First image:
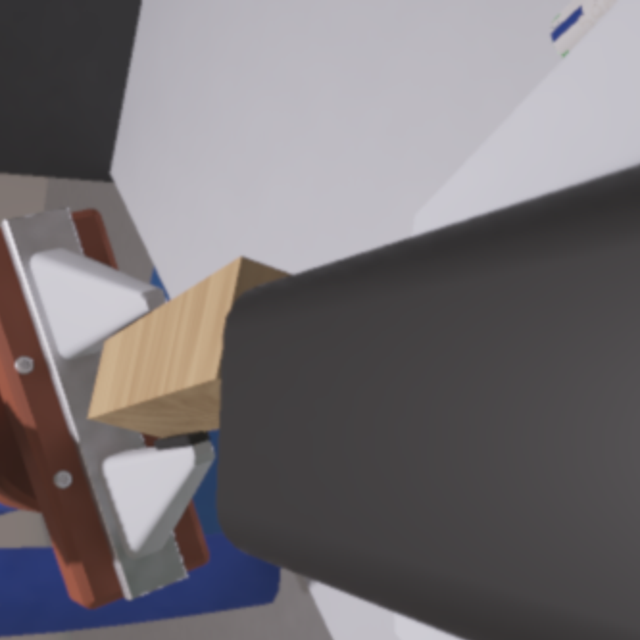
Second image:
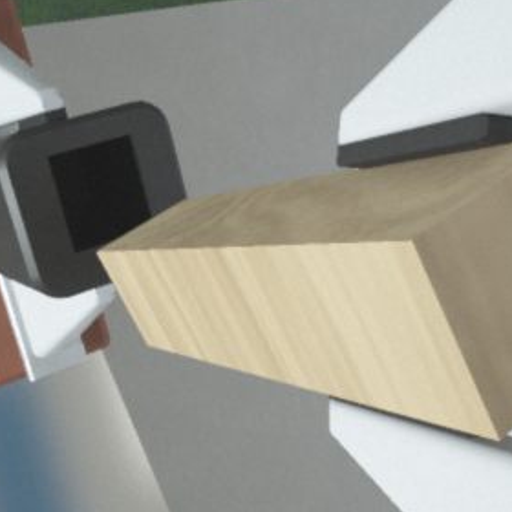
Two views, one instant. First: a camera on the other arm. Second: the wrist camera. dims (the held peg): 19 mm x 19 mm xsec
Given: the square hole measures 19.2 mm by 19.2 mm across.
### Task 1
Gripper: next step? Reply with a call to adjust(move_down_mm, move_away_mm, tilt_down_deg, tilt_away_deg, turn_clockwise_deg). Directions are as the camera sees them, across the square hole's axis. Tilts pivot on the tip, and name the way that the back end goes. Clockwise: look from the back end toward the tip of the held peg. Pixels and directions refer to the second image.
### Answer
adjust(-13.3, -5.6, 4, 2, 12)
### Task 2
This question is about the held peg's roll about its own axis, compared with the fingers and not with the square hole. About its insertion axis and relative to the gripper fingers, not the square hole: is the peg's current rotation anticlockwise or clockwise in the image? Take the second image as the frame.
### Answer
anticlockwise
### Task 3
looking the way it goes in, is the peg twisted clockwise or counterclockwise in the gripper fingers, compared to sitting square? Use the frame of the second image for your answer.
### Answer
counterclockwise
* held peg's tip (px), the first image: (285, 334)
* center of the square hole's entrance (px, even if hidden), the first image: (352, 434)
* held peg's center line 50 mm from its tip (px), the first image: (178, 374)
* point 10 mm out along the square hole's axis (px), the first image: (315, 432)
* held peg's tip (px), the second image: (166, 272)
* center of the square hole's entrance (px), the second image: (106, 192)
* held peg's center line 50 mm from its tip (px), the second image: (321, 277)
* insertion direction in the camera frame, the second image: [-0.41, -0.14, 0.90]
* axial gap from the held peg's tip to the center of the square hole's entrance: 21.0 mm
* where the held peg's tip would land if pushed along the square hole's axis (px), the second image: (125, 262)
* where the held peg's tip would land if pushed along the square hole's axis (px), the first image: (356, 322)
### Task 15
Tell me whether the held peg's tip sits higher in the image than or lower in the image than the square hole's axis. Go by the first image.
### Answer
higher
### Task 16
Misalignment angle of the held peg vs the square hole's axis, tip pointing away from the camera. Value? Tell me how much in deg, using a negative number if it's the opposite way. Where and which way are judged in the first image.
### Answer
1
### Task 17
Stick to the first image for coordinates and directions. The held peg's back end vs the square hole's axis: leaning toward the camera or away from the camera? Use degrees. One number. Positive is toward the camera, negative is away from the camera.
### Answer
1
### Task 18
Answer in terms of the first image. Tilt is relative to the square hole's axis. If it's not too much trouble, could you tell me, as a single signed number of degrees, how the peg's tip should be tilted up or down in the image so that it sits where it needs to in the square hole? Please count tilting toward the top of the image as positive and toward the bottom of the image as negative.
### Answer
-5°
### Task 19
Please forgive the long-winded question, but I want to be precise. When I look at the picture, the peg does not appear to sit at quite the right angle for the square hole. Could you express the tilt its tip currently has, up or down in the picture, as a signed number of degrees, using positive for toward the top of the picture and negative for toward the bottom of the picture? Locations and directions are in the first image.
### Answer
+5°
